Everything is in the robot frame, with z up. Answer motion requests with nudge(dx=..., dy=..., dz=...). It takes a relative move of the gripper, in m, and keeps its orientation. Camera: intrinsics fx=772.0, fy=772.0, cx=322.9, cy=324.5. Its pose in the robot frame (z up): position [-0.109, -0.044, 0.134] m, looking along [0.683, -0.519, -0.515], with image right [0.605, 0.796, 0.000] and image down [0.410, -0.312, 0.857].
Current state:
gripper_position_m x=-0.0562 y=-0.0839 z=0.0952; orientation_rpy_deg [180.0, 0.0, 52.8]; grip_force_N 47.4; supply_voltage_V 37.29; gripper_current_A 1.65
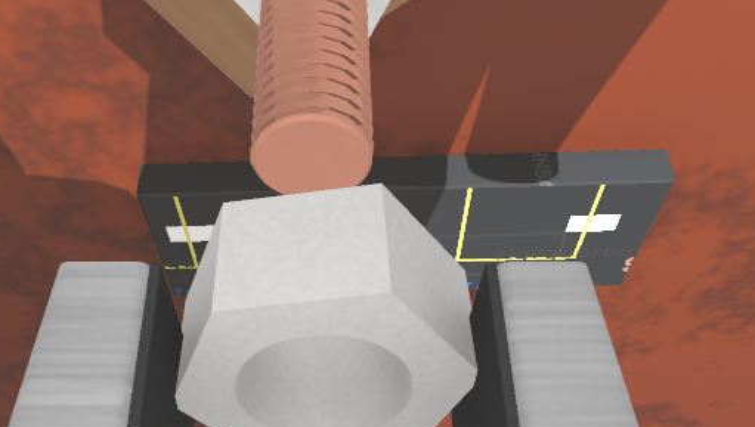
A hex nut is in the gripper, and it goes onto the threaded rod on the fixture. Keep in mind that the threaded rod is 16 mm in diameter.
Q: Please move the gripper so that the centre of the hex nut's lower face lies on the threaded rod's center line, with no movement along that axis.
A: nudge(dx=0.0043, dy=-0.0049, dz=0.0000)
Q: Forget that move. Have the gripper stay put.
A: nudge(dx=0.0000, dy=0.0000, dz=0.0000)
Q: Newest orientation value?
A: [180.0, 0.0, 52.8]
